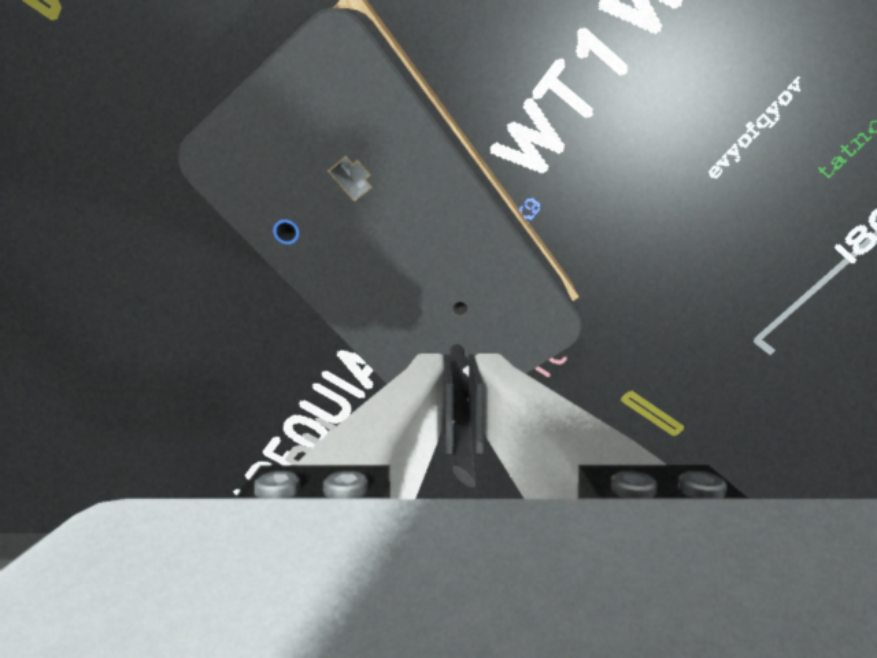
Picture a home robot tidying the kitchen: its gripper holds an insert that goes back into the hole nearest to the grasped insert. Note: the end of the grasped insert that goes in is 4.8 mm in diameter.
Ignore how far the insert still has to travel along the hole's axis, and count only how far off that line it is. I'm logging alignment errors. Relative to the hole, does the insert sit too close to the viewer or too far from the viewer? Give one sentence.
It sits too far from the viewer.
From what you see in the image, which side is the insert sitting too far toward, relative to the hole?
The left
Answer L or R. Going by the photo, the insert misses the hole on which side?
L
